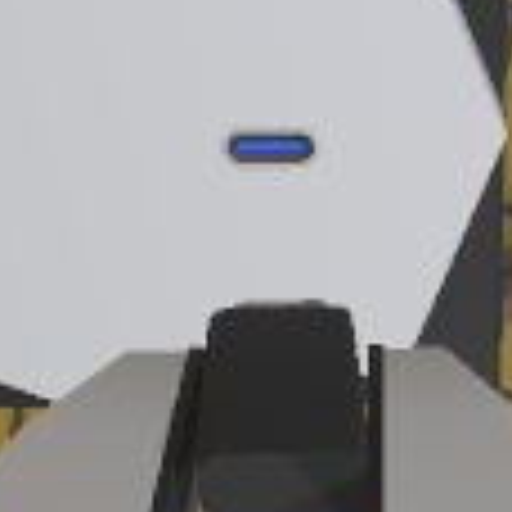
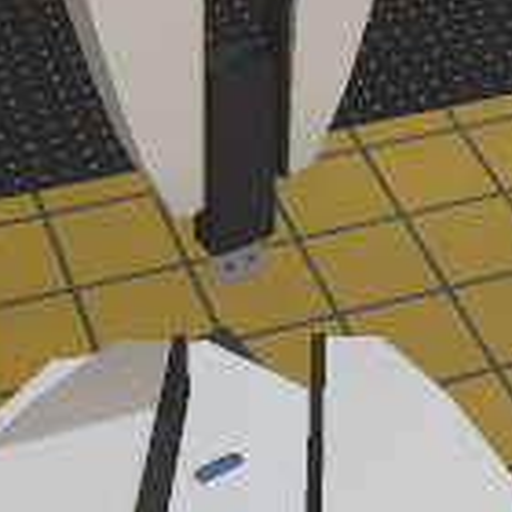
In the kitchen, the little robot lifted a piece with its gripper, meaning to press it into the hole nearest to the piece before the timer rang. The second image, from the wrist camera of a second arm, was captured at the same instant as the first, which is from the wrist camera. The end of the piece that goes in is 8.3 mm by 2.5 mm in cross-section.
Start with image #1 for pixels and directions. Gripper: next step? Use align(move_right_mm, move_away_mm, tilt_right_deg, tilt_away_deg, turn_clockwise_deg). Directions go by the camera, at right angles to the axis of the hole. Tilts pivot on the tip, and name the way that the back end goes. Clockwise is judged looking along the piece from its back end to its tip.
align(-3.2, 0.1, -2, 6, 0)
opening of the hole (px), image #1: x=270, y=148
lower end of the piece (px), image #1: x=280, y=314
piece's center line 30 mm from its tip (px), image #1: x=283, y=455
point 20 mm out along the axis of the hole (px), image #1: x=258, y=217
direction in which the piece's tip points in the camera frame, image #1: [-0.08, -0.32, 0.95]
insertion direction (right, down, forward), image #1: [-0.01, -0.41, 0.91]
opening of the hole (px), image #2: x=218, y=467
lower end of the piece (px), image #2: x=235, y=276
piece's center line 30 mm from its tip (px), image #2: x=233, y=96
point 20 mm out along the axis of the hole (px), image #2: x=217, y=382
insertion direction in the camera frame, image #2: [-0.05, 0.71, 0.70]
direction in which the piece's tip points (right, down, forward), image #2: [-0.04, 0.79, 0.62]
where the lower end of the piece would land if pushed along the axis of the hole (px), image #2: x=236, y=461
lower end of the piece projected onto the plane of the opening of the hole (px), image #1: x=301, y=152
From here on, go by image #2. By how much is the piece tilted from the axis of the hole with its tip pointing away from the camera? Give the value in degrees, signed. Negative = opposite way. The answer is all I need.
-6.7
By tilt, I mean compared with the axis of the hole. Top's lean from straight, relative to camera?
6.7° away from the camera.
